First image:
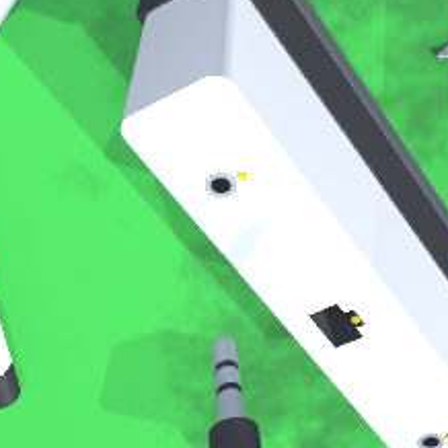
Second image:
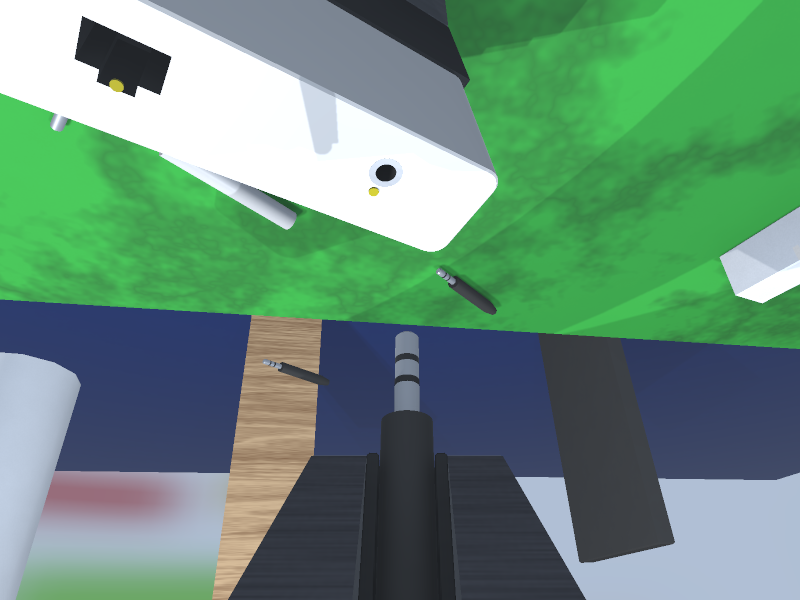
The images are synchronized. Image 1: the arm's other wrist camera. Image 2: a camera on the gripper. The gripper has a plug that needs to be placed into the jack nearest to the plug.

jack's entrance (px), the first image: (220,185)
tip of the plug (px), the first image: (223,342)
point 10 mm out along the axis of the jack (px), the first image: (218,223)
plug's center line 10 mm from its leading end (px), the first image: (230,405)
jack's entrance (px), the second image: (385,173)
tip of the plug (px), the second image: (407,335)
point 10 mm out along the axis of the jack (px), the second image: (391,206)
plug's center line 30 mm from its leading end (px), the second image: (407,548)
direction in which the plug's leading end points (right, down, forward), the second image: [0.00, -0.79, 0.61]
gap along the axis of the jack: 36.5 mm
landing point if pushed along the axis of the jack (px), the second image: (383,185)
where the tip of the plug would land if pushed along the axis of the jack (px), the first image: (230,176)

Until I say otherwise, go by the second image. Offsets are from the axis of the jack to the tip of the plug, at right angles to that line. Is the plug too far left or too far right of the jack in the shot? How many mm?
Left, 0.9 mm

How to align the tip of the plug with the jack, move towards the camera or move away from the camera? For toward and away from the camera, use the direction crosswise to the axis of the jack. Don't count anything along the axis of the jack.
towards

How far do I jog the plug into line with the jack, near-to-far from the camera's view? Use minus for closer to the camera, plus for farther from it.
-2.8 mm

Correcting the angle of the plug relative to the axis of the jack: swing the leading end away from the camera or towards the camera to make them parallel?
away

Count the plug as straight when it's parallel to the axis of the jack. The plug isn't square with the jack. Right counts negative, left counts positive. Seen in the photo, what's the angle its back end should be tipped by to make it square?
-7.5°

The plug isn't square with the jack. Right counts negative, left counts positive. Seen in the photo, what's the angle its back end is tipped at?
7.5°

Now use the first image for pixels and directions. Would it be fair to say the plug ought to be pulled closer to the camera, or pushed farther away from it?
pushed
